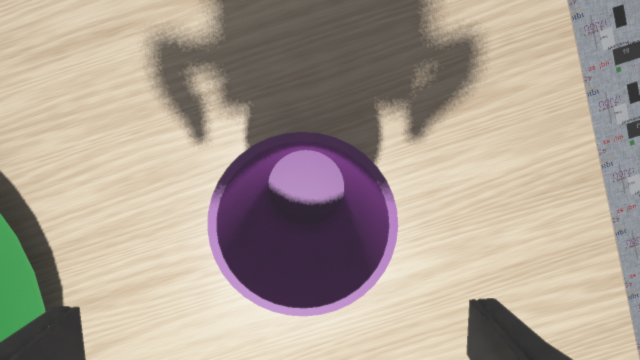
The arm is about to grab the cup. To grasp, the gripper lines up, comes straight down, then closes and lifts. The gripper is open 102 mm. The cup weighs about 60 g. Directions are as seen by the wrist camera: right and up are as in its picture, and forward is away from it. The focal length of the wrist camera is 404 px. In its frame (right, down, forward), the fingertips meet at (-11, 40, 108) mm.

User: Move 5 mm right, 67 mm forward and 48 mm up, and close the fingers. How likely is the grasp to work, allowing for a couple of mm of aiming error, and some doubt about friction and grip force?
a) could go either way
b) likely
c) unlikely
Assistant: a
